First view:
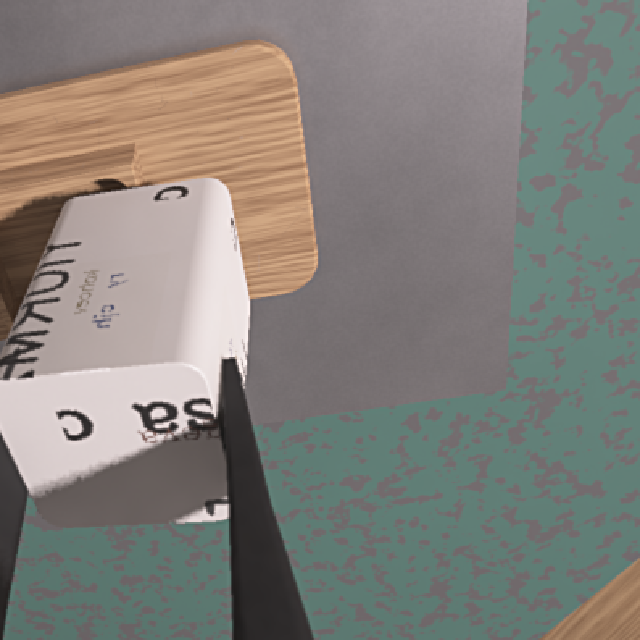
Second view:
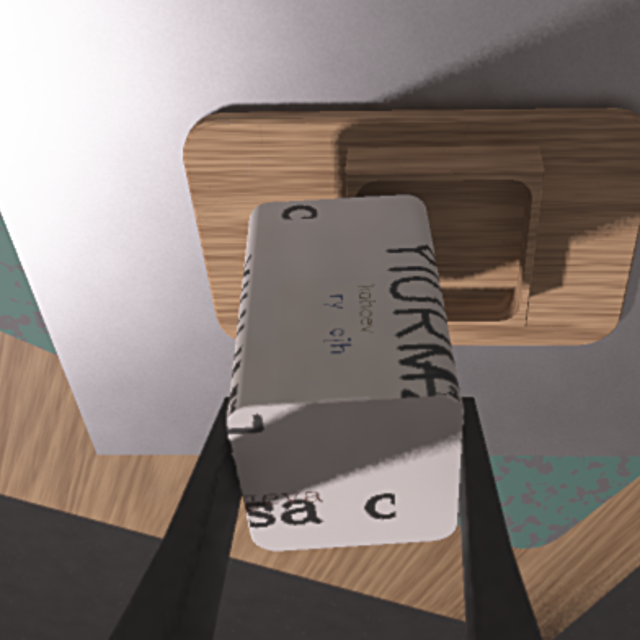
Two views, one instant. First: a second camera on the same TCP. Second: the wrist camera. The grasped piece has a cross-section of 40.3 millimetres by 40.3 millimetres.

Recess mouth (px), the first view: (68, 262)
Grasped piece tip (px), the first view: (158, 261)
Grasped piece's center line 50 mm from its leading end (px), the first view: (128, 398)
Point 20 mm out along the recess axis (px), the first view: (58, 307)
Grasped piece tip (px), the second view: (342, 272)
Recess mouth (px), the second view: (442, 255)
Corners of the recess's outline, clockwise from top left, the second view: (354, 180), (534, 179), (519, 321), (362, 321)
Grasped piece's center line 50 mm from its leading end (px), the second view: (348, 420)
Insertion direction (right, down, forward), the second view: [0.02, -0.69, 0.73]
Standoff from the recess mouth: 7 mm
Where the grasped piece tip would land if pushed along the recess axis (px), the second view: (344, 256)
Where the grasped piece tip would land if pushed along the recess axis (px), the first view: (159, 246)

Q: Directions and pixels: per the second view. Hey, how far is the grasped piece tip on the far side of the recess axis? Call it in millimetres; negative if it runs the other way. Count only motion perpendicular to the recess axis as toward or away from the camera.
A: 1

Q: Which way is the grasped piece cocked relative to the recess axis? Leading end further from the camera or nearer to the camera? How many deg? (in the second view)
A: Further, 0.2°

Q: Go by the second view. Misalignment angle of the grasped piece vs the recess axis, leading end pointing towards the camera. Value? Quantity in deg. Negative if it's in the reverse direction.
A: -0.2

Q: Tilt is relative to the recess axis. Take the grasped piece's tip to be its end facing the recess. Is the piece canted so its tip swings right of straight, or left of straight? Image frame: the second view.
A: Left

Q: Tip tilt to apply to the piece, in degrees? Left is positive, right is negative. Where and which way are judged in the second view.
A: -5.1°

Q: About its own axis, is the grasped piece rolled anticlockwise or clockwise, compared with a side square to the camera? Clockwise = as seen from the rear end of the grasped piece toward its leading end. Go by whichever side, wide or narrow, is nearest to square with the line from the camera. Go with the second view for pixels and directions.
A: Anticlockwise

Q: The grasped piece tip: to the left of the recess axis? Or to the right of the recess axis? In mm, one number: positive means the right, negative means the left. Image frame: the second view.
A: -24

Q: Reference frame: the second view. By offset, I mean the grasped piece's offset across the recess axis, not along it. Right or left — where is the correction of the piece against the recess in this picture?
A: Right

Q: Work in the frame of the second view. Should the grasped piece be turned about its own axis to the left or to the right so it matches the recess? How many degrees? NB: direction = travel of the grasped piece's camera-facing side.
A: 0.0°

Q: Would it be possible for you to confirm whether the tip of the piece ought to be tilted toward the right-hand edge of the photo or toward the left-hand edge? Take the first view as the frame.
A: It ought to be tilted toward the left-hand edge.
